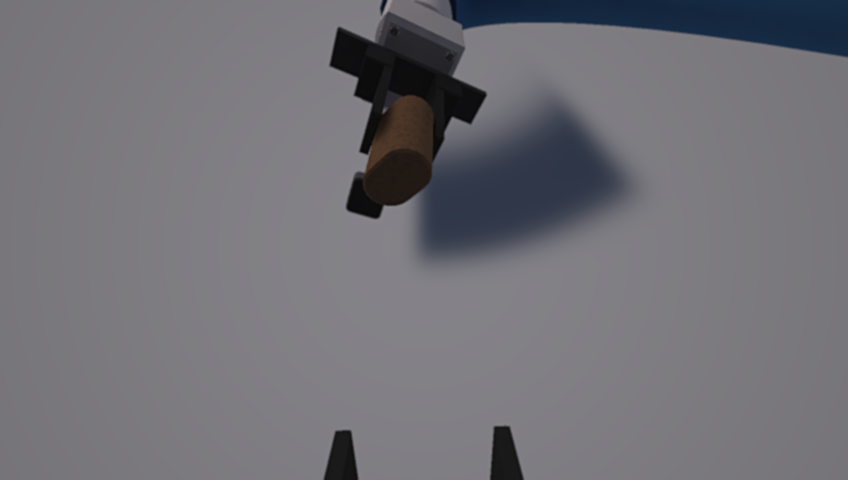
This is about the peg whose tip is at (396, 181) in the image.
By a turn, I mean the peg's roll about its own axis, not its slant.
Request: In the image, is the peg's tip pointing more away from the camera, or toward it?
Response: Toward
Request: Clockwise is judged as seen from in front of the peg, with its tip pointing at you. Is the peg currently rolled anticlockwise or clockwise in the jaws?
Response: Clockwise
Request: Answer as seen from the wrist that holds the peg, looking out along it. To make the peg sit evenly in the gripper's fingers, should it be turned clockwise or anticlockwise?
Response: Clockwise
